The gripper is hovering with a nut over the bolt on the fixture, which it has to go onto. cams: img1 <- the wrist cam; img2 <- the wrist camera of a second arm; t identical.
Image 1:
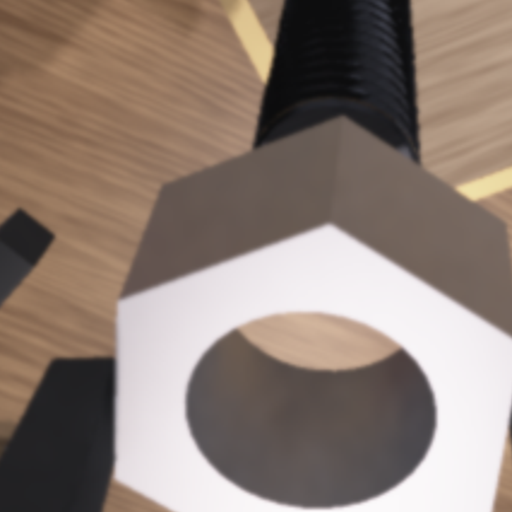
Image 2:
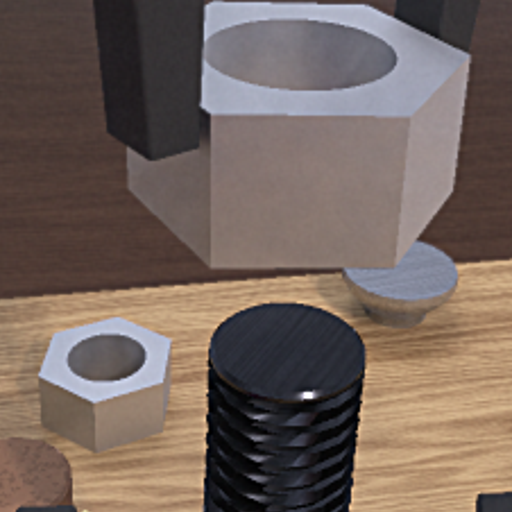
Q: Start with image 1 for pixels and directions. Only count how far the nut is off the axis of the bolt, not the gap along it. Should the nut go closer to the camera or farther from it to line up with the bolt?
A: Farther
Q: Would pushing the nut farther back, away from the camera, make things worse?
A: No
